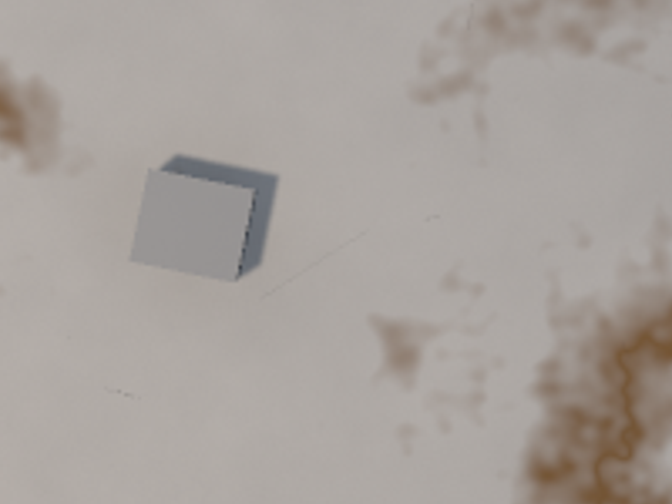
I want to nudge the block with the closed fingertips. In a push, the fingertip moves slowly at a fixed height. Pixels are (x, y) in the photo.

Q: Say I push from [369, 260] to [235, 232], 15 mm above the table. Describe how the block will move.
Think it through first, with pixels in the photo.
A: In the photo, it goes mostly left.
The center of mass is at [195, 224].
The push's line passes through the center of mass.
Pushing left, through the center of mass, slides it with almost no turn.
Answer: It slides along with almost no turn.
